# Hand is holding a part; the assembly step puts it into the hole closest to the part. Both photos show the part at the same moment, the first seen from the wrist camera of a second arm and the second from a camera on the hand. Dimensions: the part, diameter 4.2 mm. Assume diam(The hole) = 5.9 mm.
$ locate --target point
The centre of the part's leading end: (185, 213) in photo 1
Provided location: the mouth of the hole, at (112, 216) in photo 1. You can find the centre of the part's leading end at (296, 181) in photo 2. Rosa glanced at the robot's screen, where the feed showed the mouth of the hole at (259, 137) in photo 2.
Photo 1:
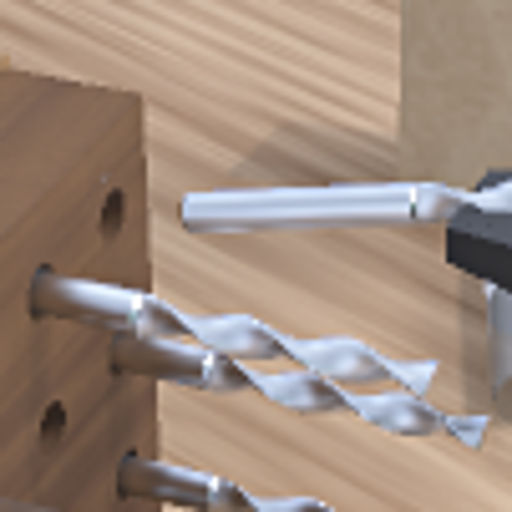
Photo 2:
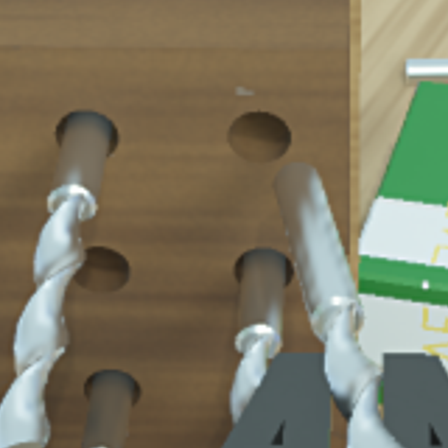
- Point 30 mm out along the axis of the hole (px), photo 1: (387, 274)
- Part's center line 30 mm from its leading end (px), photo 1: (474, 201)
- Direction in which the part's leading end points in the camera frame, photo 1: [-0.96, -0.02, 0.29]
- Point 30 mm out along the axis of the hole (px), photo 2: (241, 356)
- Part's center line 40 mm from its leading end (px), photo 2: (373, 438)
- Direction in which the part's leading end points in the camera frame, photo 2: [-0.17, -0.43, 0.88]
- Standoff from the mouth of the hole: 6.6 mm
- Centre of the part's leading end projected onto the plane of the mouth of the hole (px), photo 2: (298, 139)
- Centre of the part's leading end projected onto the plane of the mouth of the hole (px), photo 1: (127, 201)
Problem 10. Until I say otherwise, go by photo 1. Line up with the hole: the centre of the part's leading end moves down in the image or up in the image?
Down
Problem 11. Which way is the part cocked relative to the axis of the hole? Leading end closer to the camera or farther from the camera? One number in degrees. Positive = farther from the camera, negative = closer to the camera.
-3.3
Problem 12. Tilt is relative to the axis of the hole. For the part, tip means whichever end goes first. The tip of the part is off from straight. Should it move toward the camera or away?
away
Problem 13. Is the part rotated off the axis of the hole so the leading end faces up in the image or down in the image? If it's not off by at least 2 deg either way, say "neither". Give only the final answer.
Down
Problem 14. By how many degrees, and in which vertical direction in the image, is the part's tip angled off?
13.1° down
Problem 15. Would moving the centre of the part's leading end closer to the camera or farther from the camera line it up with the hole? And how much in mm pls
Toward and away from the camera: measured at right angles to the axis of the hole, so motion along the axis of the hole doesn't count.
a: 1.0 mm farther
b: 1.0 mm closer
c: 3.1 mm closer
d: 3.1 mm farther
c
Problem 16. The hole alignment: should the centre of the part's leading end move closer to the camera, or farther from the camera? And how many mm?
Closer, 3.1 mm
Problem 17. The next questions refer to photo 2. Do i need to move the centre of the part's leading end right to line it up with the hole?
No
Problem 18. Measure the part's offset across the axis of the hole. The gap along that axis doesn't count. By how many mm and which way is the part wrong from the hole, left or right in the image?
3.6 mm right
